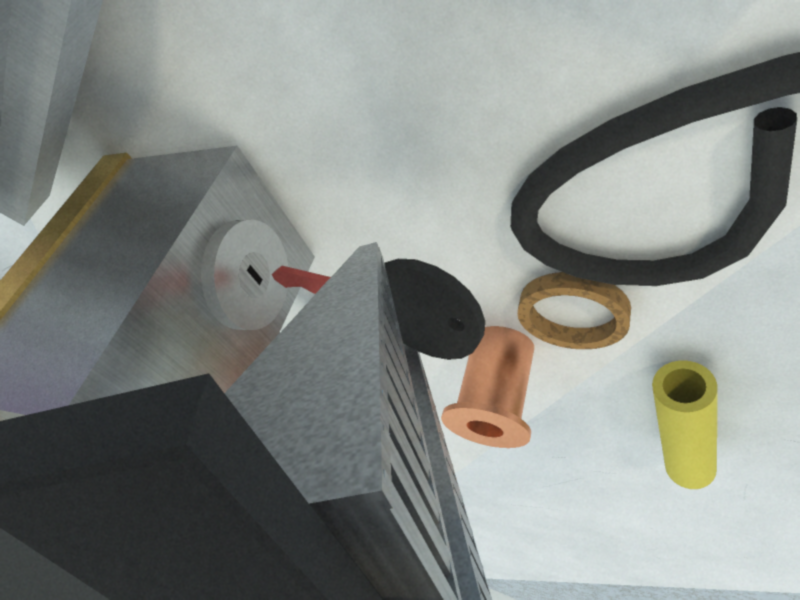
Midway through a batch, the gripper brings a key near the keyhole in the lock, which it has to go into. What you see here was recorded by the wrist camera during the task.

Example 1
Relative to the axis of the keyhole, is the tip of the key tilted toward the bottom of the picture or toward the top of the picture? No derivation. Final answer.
up
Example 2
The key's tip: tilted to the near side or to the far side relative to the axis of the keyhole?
far side
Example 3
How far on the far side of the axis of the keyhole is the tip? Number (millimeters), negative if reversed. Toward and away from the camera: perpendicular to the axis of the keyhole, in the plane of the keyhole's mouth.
-1
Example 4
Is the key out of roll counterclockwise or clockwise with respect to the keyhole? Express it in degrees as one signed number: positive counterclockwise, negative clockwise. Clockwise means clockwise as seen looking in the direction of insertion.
-10
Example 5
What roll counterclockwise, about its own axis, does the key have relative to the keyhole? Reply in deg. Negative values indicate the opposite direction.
-10
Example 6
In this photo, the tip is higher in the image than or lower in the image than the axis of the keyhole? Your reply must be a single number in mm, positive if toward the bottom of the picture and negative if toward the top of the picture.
0
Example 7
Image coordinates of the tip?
[274, 274]
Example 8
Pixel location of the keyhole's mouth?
[254, 275]
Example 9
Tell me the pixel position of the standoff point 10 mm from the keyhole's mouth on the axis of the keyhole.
[285, 275]
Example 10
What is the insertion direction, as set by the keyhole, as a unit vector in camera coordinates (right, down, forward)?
[-0.90, -0.03, 0.44]
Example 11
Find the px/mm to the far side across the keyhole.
2.5
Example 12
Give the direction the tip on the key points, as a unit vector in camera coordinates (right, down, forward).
[-0.86, -0.21, 0.47]
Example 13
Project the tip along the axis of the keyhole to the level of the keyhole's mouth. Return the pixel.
[253, 274]
